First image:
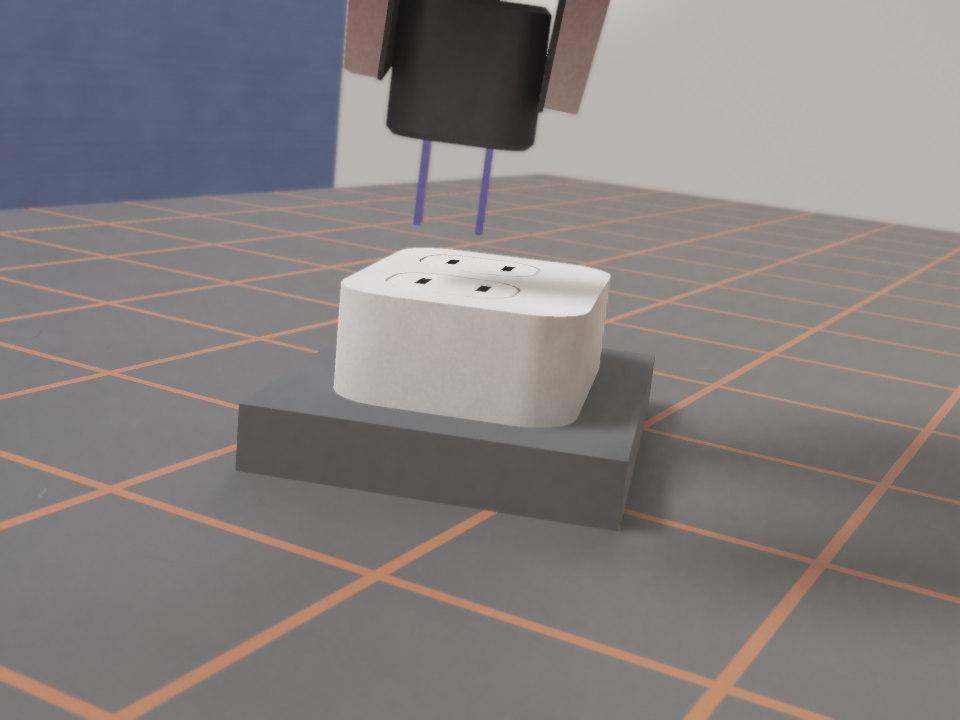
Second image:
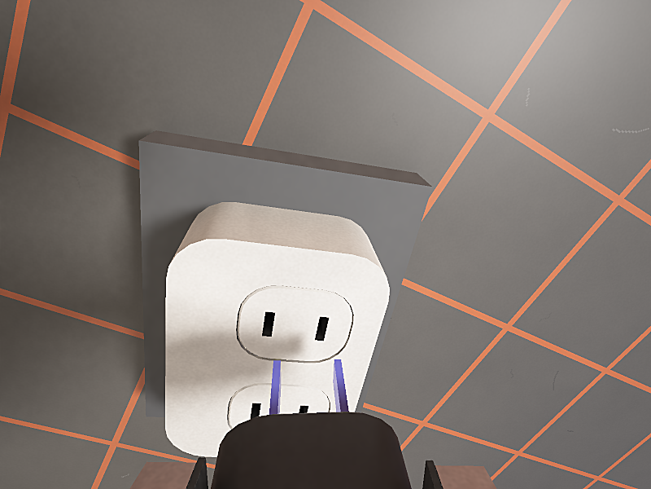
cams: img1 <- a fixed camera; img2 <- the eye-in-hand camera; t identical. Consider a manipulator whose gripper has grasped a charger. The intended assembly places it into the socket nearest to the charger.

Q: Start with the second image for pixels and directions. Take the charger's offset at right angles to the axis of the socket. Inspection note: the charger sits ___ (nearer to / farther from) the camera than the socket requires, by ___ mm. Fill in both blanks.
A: Farther from, 3.1 mm
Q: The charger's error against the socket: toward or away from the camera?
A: Away
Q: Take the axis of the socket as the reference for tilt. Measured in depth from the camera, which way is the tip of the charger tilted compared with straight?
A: Away from the camera
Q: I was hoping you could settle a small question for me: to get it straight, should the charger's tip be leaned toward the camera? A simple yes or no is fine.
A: Yes
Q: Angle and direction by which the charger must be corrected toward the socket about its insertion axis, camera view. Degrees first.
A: 9° clockwise
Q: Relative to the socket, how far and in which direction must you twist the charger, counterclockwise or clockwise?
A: Twist it 9° clockwise.
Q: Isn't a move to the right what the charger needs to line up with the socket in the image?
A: No
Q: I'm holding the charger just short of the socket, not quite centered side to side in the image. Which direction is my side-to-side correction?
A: Leftward.
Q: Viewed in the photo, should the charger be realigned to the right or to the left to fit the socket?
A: Left
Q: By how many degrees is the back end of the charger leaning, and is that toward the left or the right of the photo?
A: 2°, toward the left.
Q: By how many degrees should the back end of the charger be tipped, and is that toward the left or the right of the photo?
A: 2°, toward the right.
